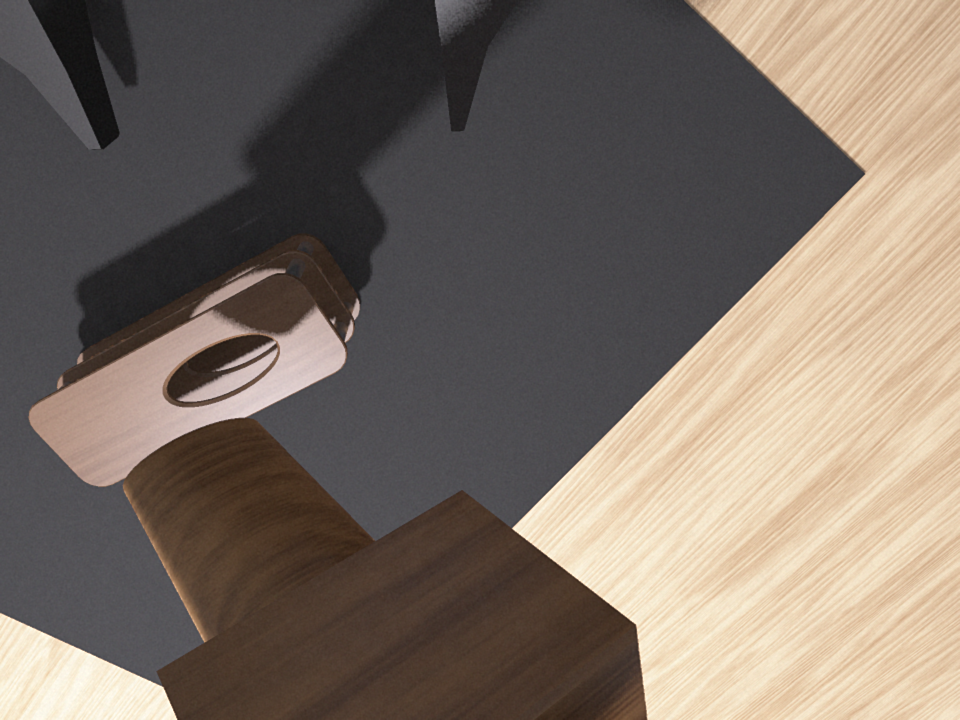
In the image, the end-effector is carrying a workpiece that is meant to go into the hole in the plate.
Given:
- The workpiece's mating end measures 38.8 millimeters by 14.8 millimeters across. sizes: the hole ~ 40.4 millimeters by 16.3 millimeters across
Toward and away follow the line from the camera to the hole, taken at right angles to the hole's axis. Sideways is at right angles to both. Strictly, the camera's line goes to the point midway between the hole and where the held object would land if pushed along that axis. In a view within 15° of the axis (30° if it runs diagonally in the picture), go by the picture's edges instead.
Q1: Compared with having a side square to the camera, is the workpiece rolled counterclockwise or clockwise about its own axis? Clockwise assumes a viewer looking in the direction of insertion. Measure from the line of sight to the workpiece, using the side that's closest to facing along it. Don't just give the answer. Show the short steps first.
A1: Across its tip, its midline runs from (125, 489) to (258, 425)
Square to the camera, that would run from (132, 498) to (253, 415)
So it's rolled about 11° clockwise
Answer: Clockwise

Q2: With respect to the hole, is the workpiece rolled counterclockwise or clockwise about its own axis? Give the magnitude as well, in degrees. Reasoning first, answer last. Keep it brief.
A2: Across its tip, its midline runs from (125, 489) to (258, 425)
Matched to the hole, that would run from (137, 503) to (249, 410)
So it's rolled about 17° clockwise
Answer: Clockwise, 17 degrees

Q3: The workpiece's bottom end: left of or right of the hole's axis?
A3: Right

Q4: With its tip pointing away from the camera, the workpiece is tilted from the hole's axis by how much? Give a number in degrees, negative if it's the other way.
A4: 23

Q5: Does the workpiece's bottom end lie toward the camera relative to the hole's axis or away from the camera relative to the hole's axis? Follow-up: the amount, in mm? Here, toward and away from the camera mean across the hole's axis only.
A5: Away, 5.1 mm

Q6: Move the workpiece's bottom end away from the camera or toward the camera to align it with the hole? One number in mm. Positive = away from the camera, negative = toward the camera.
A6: -5.1

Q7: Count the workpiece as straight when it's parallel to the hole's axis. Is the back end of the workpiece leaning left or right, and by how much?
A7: Right, 25°

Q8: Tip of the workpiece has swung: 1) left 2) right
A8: 1

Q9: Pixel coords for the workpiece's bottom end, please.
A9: (194, 456)

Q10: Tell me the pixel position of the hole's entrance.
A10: (220, 371)

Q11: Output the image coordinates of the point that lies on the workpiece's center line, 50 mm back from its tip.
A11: (260, 544)

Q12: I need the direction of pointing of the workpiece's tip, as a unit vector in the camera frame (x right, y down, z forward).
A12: [-0.57, -0.30, 0.76]

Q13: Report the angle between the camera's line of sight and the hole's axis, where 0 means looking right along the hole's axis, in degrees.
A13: 32 degrees

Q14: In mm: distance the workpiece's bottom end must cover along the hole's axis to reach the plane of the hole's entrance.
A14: 36.5 mm

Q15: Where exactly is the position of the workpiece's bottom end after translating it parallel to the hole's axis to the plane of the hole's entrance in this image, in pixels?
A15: (228, 390)
